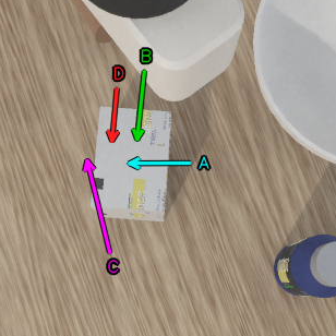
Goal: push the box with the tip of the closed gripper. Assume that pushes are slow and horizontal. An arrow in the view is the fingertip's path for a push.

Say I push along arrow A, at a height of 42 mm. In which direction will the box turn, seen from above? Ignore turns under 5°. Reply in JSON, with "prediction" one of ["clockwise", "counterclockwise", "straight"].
{"prediction": "straight"}
